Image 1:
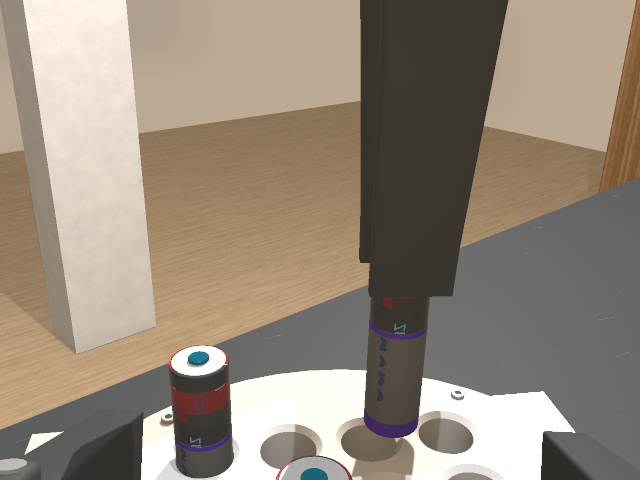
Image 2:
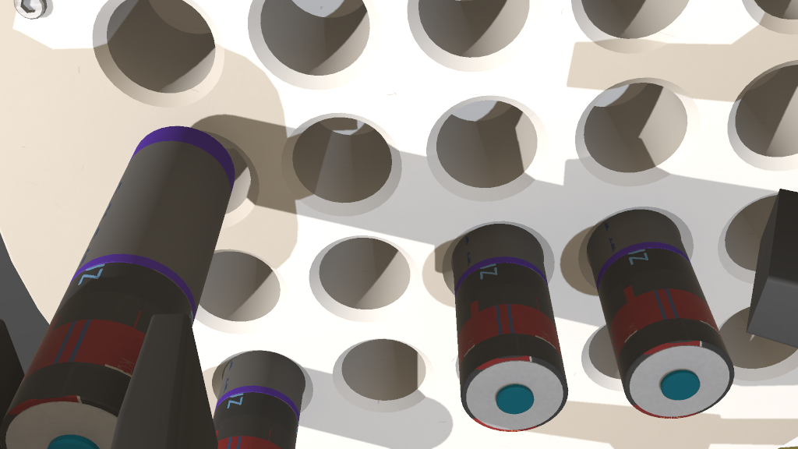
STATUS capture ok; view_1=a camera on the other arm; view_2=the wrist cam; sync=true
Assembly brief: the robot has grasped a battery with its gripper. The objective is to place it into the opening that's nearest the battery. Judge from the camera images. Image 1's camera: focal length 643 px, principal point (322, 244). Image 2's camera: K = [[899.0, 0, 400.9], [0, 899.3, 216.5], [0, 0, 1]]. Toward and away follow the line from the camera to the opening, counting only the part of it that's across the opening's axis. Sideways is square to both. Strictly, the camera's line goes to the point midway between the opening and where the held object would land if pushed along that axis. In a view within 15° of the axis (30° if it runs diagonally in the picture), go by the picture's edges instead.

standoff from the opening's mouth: 7.0 mm

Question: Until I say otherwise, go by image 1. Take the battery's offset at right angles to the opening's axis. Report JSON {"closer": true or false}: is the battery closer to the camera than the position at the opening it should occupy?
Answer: {"closer": false}

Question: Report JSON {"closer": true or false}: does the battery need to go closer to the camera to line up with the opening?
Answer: {"closer": true}
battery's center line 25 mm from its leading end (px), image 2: (152, 252)
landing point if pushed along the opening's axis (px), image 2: (192, 149)
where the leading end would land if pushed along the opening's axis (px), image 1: (389, 437)
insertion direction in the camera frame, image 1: [-0.02, 0.92, 0.39]
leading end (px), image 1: (390, 420)
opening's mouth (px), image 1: (368, 438)

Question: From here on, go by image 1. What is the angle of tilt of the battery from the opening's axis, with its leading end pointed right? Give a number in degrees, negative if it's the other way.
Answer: 0
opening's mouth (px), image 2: (199, 182)
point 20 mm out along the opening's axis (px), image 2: (176, 243)
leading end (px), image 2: (184, 169)
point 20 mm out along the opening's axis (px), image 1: (371, 389)
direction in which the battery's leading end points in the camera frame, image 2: [0.00, -0.57, 0.82]
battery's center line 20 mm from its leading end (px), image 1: (394, 371)
